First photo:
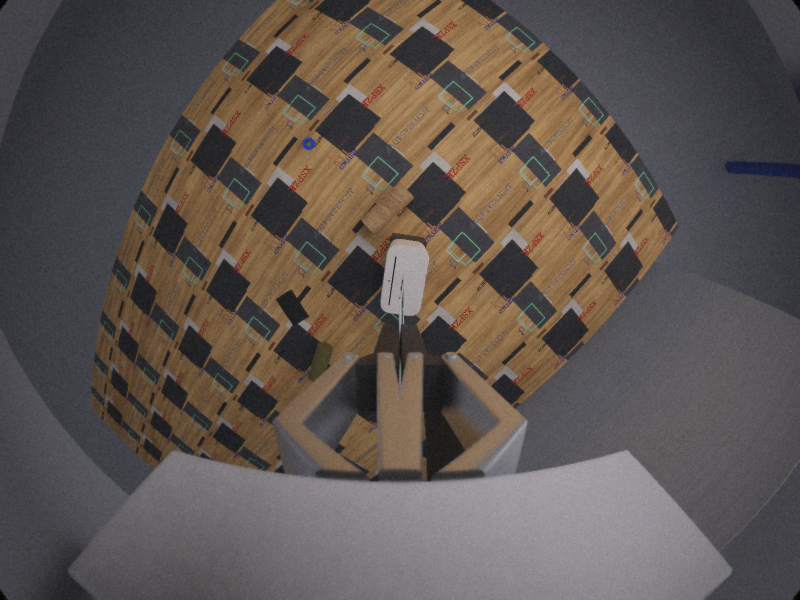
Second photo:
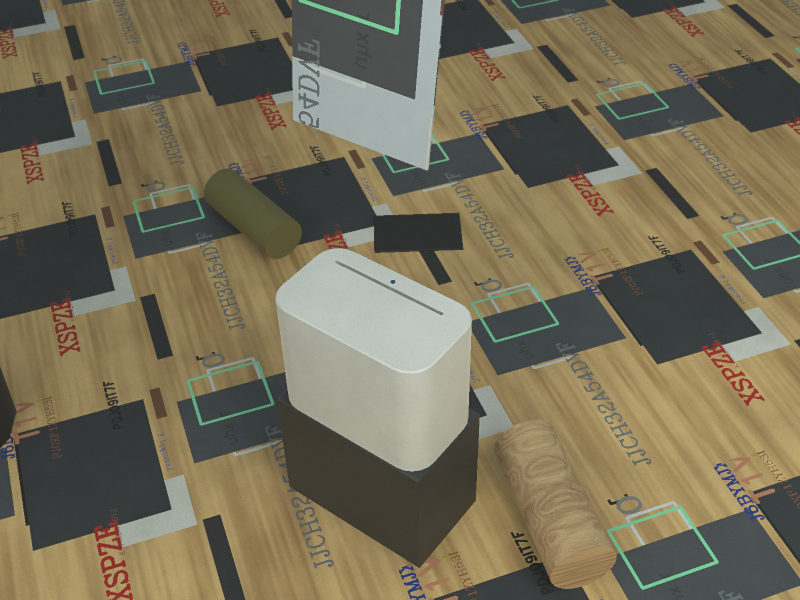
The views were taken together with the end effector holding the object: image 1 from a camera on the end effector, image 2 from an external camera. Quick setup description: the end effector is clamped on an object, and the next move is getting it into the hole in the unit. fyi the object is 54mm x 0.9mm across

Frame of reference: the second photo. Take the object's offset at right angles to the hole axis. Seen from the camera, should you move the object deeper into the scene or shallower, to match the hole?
Deeper
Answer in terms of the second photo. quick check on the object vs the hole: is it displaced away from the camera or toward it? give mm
toward the camera, 9.5 mm
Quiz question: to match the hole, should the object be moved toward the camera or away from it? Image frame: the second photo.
Away from it
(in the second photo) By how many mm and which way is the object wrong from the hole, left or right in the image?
8.1 mm left
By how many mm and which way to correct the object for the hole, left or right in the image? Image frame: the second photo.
8.1 mm right
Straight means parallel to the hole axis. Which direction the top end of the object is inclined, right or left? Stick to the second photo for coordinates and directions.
It is inclined to the right.
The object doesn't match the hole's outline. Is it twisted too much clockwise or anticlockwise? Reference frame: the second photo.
anticlockwise
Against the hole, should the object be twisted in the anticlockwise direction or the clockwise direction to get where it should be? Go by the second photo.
clockwise
